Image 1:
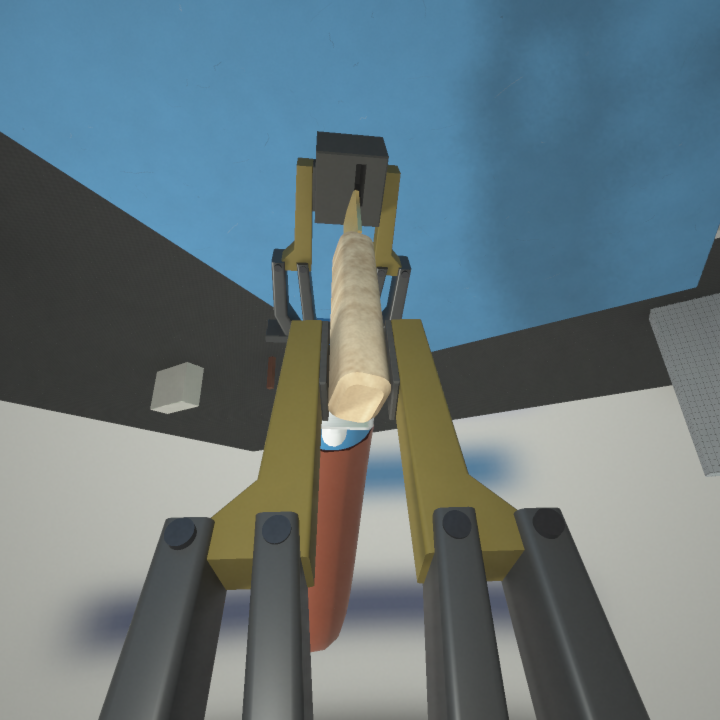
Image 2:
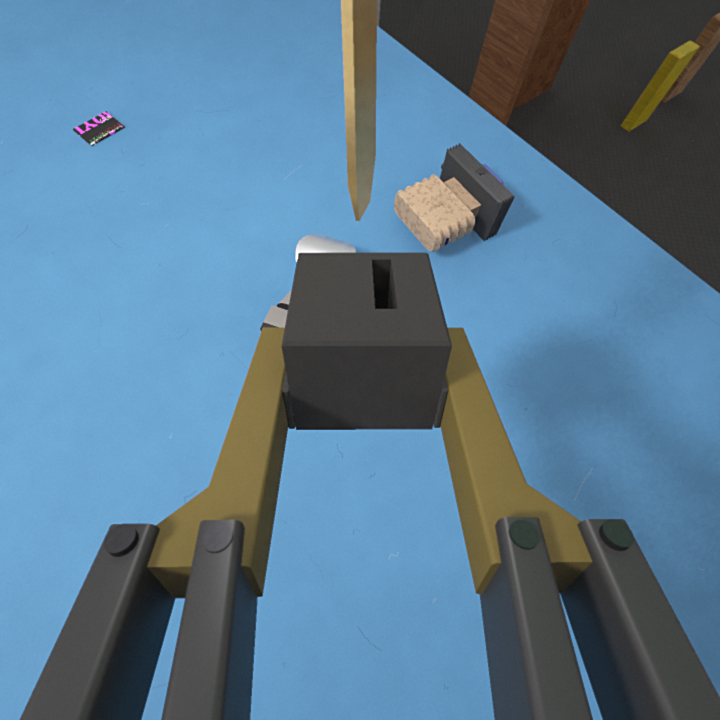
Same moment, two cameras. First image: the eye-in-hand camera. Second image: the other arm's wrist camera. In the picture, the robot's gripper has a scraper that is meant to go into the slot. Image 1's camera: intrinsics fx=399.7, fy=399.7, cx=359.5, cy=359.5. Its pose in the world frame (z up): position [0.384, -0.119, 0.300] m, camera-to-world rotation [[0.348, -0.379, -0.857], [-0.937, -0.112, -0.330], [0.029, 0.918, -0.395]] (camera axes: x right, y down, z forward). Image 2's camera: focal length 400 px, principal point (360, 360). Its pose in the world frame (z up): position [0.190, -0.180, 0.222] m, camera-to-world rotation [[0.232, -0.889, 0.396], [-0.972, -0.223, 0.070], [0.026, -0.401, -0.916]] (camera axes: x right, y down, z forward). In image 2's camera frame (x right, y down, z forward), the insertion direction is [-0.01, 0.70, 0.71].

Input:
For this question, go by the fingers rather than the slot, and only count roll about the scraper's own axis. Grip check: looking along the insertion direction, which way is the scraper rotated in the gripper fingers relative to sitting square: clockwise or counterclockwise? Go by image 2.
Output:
Clockwise

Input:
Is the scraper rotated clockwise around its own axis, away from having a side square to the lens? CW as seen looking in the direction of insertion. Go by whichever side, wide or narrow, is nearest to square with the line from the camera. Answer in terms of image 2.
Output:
Yes

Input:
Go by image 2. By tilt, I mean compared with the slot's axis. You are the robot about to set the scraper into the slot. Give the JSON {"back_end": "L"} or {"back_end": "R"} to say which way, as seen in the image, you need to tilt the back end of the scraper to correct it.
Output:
{"back_end": "R"}

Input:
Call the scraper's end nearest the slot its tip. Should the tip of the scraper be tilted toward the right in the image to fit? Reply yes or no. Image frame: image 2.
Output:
no

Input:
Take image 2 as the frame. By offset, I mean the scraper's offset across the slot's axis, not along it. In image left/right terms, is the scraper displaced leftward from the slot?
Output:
Yes

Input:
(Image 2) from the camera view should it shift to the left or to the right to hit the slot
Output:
to the right

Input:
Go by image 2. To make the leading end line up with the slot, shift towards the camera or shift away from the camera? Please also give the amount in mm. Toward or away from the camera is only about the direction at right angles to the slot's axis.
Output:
0.9 mm away

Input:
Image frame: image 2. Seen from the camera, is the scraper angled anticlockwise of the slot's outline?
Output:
No

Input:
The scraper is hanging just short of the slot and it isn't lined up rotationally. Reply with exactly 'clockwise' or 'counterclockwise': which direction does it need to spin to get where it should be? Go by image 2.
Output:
counterclockwise

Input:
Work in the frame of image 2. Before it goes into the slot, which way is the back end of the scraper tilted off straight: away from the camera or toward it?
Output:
The back end is tilted 2° away from the camera.
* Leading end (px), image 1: (350, 202)
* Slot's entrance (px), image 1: (359, 185)
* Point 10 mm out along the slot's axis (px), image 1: (360, 194)
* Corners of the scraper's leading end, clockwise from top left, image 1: (353, 191), (354, 192), (347, 212), (346, 211)
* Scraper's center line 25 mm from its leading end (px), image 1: (351, 225)
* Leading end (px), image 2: (363, 211)
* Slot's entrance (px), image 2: (383, 282)
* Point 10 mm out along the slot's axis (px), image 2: (386, 244)
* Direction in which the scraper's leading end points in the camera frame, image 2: [0.02, 0.73, 0.68]
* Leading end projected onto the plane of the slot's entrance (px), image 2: (362, 283)
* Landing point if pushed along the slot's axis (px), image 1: (349, 186)

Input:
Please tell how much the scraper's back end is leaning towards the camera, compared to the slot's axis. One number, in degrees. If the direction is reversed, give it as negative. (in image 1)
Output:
3

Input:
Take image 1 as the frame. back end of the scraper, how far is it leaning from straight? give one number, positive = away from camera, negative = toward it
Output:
-3°

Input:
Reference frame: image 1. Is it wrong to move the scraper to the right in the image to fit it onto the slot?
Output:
No
